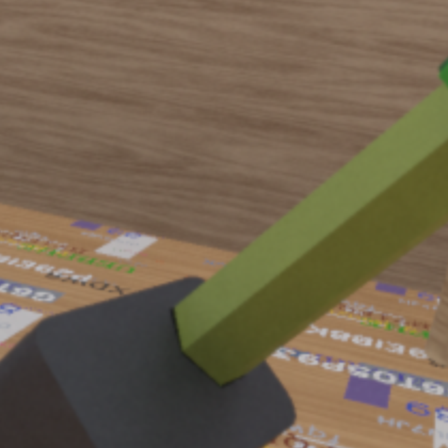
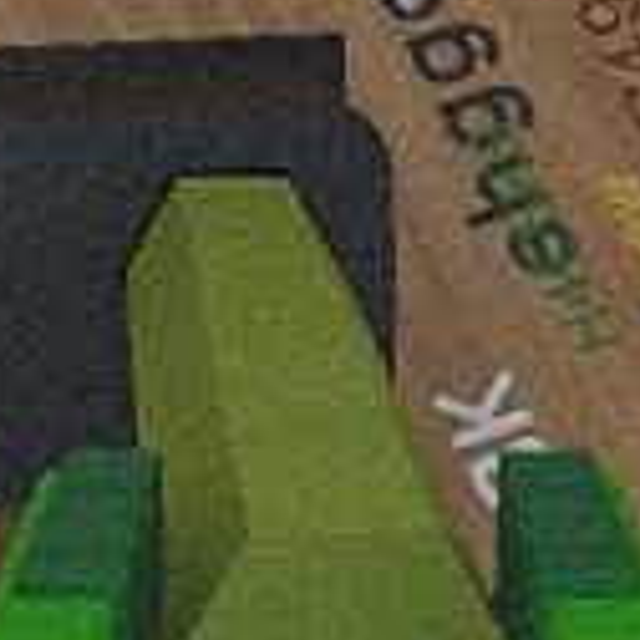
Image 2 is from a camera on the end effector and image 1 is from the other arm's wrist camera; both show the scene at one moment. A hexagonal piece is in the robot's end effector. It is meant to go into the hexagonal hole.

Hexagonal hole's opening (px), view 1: (208, 342)
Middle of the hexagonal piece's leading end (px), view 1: (210, 340)
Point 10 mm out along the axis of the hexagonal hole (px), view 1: (235, 319)
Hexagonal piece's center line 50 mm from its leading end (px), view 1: (358, 223)
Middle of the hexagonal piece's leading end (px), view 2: (233, 270)
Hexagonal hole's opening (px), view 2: (231, 268)
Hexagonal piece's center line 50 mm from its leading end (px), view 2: (270, 410)
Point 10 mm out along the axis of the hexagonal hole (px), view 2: (243, 287)
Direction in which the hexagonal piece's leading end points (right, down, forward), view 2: [-0.11, -0.41, 0.91]
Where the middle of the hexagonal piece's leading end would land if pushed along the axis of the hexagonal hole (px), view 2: (232, 268)
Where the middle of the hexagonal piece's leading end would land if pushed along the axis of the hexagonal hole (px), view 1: (208, 342)
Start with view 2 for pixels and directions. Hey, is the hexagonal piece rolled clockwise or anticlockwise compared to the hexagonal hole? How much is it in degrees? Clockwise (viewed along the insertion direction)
Clockwise, 2°
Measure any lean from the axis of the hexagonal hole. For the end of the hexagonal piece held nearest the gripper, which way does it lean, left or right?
left
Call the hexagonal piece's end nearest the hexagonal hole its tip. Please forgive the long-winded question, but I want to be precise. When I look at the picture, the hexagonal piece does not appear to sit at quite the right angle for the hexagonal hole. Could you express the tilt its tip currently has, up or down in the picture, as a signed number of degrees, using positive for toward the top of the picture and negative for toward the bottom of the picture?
+3°
